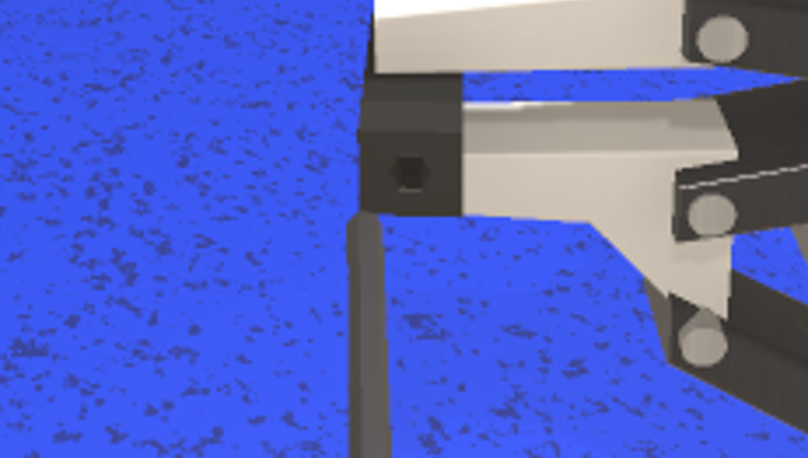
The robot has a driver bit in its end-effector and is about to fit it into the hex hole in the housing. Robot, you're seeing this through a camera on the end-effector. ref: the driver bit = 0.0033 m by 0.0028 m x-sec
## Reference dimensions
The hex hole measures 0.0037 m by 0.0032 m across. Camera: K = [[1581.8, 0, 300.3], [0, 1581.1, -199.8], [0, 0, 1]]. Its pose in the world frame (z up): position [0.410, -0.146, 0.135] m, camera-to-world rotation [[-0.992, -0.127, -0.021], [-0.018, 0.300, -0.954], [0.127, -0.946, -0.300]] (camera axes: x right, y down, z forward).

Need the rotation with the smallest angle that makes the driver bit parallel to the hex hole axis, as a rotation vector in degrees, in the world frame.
[0, 0, -4]
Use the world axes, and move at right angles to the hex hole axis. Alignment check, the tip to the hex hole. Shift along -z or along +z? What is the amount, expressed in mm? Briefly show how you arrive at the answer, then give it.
Move right ≈ 3.7 mm, along [-0.99, 0.08, 0.08]
Move to the far side ≈ -4.0 mm, along [-0.08, -0.03, -1.00]
z: 3.7 × 0.08 + -4.0 × -1.0 = 4.3 mm
Answer: +z, 4.3 mm
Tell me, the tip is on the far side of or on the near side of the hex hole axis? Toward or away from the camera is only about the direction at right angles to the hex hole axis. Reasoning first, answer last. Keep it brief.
Tip at (365, 224), hex hole at (410, 174)
Gap along the axis ≈ 2.5 mm
Pushed straight in, it lands at (366, 208)
Its miss has a component of 38.1 px to the far side
Scale that way ≈ 9.49 px/mm
Offset = 38.1 / 9.49 = 4.0 mm
Answer: far side
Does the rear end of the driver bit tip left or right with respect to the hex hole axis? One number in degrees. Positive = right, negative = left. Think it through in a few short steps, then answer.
Tip at (365, 224)
20 mm back along its center line: (368, 374)
If it were straight, that would be at (350, 371)
The difference has a component of 17.8 px right
At about 12.84 px/mm, that's 17.8 / 12.84 = 1.4 mm
Its rear end leans asin(1.4 / 20) = 4° that way, so its tip points left
Answer: 4
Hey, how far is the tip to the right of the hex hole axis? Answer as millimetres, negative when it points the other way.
-3.7
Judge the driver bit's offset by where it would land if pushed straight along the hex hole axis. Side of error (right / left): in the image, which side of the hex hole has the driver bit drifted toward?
Left
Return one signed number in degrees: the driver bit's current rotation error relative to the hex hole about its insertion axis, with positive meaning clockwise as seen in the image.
11
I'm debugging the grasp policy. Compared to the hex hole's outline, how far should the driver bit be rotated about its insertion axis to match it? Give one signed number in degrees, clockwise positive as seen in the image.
-11°
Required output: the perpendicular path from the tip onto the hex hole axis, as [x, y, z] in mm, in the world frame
[-3.4, 0.4, 4.3]
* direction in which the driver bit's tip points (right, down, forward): [0.03, -0.33, 0.94]
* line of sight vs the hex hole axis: 32 degrees
